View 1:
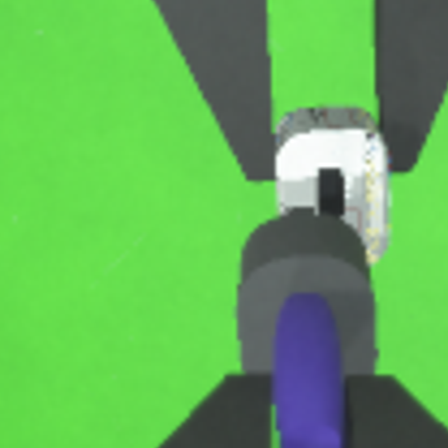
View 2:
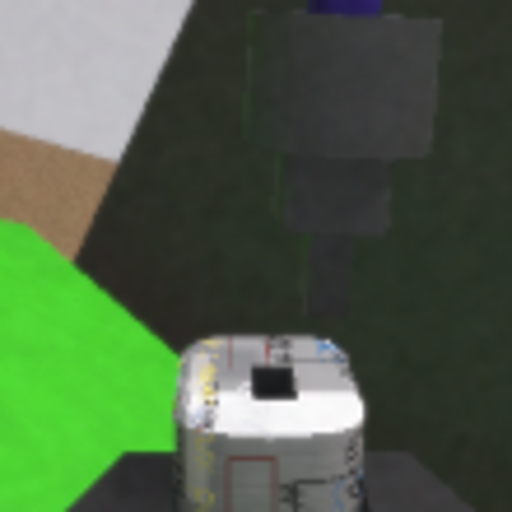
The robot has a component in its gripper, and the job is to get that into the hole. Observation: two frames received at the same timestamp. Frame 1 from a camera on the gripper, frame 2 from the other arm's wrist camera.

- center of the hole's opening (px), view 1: (330, 193)
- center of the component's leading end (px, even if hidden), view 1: (303, 231)
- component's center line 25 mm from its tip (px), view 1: (306, 301)
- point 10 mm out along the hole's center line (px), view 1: (335, 216)
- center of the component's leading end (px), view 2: (321, 304)
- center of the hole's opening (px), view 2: (273, 381)
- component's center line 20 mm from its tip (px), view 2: (332, 141)
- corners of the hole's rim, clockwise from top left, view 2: (250, 365), (292, 365), (297, 399), (252, 399)
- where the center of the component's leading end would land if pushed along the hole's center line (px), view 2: (320, 371)
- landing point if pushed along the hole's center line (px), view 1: (300, 211)

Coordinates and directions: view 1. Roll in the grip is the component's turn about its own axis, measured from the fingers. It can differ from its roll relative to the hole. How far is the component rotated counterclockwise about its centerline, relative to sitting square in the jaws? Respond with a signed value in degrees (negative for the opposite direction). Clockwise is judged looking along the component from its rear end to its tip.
5

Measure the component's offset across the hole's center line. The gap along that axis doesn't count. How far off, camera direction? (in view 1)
2.6 mm too far from the camera.

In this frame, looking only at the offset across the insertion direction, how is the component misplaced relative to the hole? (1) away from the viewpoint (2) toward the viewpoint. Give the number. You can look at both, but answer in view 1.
1

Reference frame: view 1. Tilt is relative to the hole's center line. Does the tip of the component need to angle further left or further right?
Further left

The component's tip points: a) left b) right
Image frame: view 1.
b
